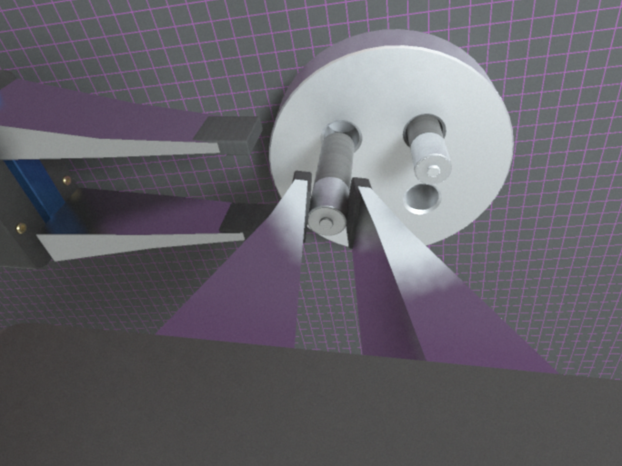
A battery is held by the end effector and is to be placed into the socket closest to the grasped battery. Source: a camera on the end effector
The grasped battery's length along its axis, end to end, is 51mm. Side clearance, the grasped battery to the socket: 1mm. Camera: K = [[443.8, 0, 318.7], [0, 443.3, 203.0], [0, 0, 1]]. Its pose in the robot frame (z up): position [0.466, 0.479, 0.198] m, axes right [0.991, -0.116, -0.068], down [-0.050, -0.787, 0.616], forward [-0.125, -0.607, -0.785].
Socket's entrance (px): (341, 138)
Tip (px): (338, 146)
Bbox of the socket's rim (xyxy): [323, 122, 359, 154]
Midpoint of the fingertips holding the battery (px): (328, 197)
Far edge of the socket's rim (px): (340, 154)
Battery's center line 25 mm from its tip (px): (332, 179)
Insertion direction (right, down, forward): [0.07, -0.62, 0.79]
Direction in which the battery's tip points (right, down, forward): [0.12, -0.63, 0.76]
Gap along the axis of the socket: 7 mm
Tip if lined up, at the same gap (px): (340, 146)
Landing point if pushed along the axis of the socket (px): (338, 138)
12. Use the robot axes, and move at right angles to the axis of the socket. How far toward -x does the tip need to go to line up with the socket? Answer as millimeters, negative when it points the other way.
-1
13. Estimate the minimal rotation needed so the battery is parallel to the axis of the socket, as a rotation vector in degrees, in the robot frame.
[-1, 3, 0]
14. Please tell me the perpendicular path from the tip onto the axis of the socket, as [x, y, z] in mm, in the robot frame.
[1.2, -0.2, 0.0]
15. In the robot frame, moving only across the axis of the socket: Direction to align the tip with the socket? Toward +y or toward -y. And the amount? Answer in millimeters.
0 mm
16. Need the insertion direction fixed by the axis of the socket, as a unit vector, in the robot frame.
[0.00, 0.00, -1.00]
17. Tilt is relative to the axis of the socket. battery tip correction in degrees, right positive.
-3
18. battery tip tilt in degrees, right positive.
3
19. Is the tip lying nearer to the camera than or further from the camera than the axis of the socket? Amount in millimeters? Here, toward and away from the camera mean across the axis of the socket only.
0 mm
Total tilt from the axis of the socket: 3 degrees
